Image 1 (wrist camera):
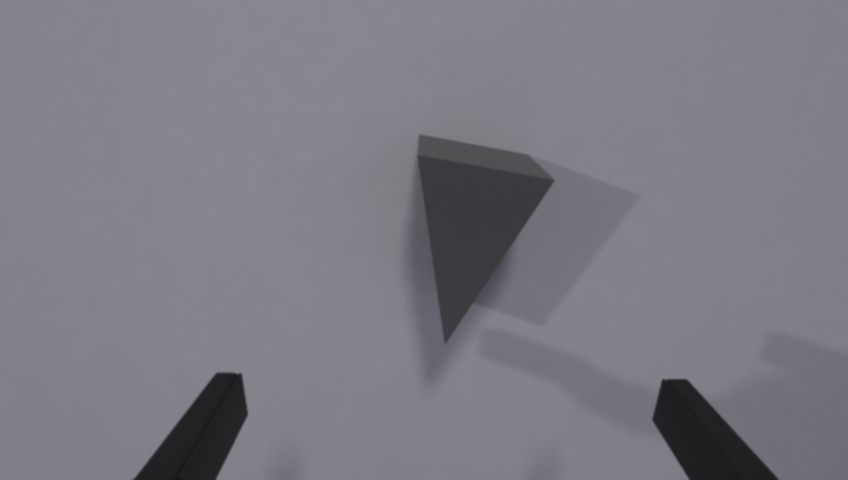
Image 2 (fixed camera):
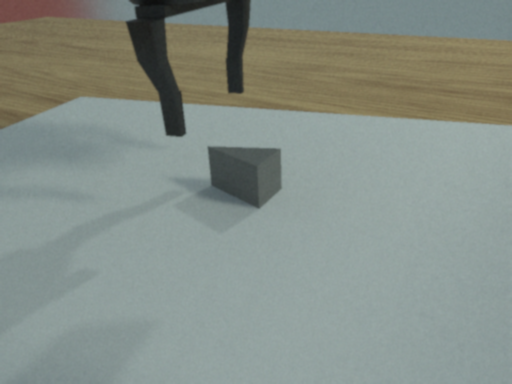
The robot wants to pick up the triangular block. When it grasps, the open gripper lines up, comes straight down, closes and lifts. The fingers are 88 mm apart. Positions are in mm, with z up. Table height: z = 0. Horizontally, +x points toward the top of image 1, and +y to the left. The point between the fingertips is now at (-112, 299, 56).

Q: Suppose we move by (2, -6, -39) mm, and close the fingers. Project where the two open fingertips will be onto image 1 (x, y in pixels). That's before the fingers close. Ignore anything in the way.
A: (312, 297) and (615, 302)

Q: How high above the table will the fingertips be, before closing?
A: 17 mm

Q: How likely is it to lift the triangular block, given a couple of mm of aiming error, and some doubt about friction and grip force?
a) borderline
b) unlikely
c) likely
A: c

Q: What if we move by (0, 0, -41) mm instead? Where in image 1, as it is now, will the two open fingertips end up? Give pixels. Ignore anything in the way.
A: (295, 300) and (592, 304)
